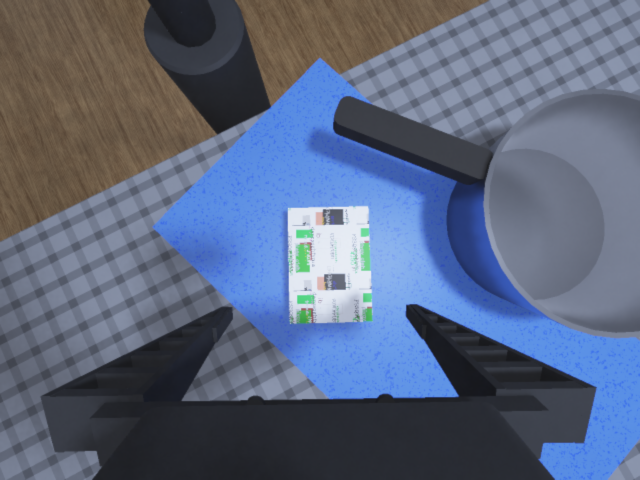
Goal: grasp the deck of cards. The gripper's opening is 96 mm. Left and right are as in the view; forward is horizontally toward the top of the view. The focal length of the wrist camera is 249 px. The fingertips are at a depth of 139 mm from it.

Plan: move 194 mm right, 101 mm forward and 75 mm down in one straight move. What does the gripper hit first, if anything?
The pan
